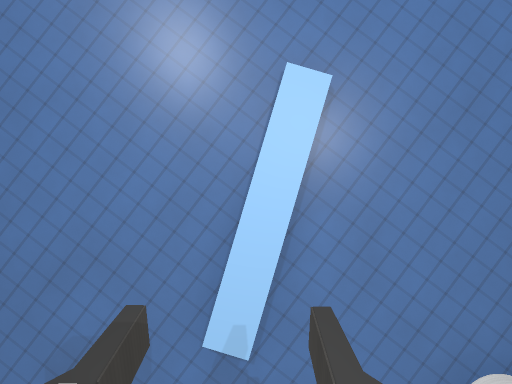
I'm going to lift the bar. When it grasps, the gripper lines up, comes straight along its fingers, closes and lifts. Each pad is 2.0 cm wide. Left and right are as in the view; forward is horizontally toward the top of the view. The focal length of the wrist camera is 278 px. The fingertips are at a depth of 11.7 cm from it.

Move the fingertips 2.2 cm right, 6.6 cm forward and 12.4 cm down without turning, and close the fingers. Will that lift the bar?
No

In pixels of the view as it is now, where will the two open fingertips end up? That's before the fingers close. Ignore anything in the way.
(229, 184) and (307, 185)

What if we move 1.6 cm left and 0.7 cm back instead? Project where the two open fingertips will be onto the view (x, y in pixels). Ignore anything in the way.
(109, 341) and (270, 342)
